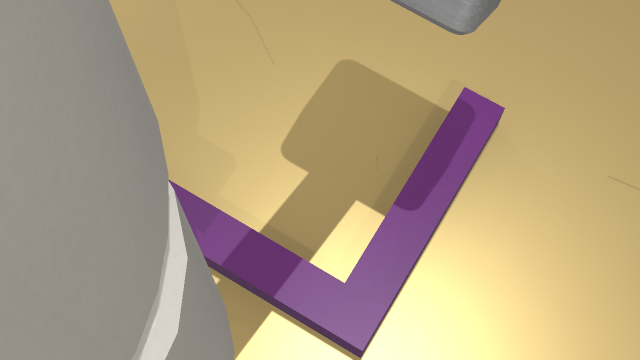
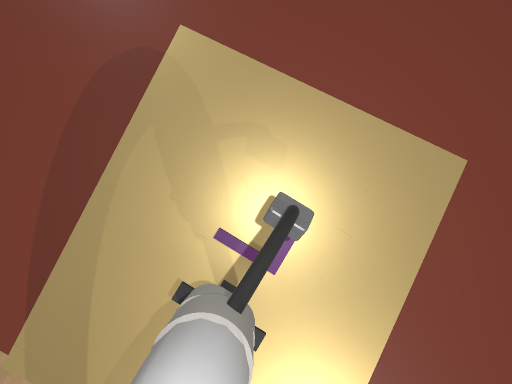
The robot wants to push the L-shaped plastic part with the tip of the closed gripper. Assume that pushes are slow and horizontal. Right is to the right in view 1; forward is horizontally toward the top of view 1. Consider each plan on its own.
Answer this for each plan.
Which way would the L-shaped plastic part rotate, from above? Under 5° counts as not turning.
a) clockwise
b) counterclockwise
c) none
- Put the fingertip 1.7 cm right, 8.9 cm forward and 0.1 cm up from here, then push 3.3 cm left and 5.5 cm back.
b
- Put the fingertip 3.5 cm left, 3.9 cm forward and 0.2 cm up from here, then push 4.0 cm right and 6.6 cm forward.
a
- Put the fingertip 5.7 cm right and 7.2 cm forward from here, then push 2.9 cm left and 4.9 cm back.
c
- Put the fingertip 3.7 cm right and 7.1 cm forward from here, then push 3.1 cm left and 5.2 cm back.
b
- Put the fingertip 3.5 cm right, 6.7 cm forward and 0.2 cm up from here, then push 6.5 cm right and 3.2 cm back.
c
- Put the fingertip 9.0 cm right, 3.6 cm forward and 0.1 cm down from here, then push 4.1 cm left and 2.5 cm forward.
c
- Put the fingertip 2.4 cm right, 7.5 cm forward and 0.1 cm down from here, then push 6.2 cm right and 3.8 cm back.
c
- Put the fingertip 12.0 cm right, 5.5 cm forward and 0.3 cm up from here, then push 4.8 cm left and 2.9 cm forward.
b
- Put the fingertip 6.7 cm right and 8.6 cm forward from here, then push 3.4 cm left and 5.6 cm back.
c
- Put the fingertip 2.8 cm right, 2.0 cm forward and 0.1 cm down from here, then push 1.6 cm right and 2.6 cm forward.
c
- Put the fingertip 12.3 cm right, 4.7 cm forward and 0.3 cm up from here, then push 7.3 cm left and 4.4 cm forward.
b
